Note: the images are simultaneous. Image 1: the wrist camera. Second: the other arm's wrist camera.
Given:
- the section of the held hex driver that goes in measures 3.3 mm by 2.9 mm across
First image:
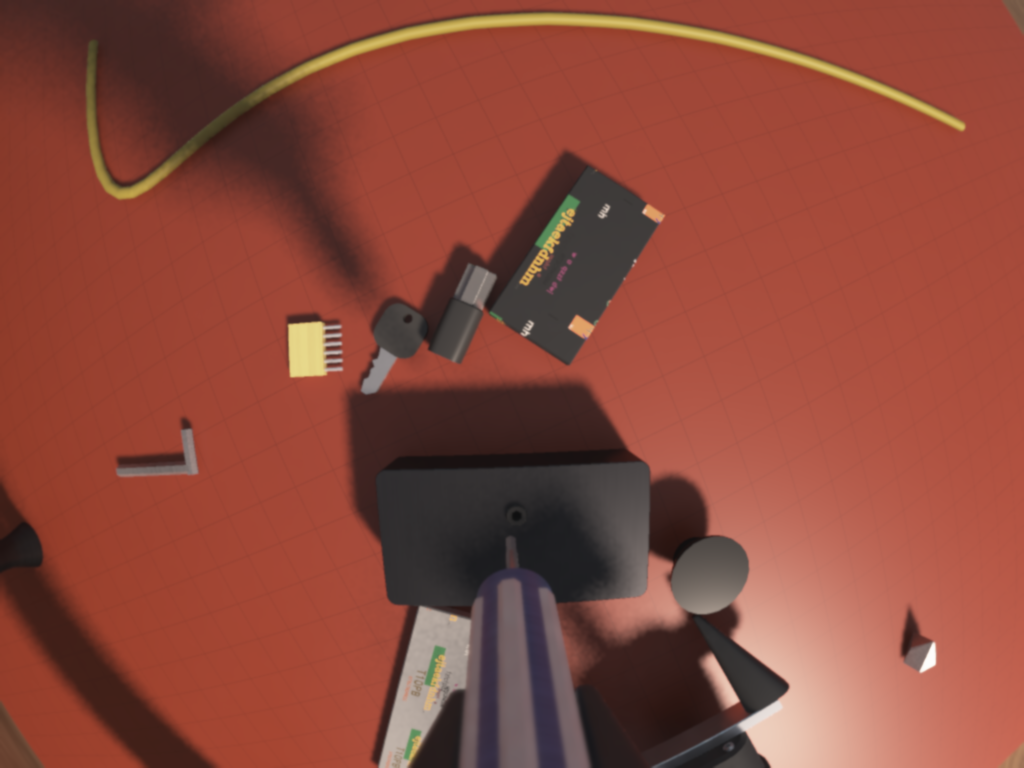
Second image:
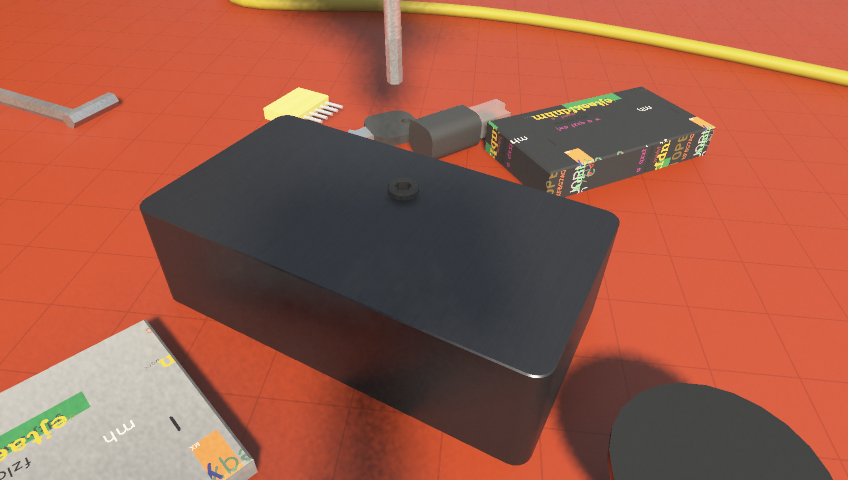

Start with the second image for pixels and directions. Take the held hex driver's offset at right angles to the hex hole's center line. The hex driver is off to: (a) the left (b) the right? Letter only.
a
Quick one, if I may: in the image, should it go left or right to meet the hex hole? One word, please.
right
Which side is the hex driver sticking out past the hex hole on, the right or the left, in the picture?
left
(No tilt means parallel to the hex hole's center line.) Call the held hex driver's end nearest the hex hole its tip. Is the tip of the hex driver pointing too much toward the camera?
No
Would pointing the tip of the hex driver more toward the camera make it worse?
No
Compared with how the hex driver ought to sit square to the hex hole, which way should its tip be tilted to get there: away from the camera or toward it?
Toward it
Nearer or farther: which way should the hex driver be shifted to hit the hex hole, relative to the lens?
Nearer
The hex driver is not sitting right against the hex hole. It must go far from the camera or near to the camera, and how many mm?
Near to the camera, by 1 mm.
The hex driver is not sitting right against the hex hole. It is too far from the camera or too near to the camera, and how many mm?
Too far from the camera, by 1 mm.
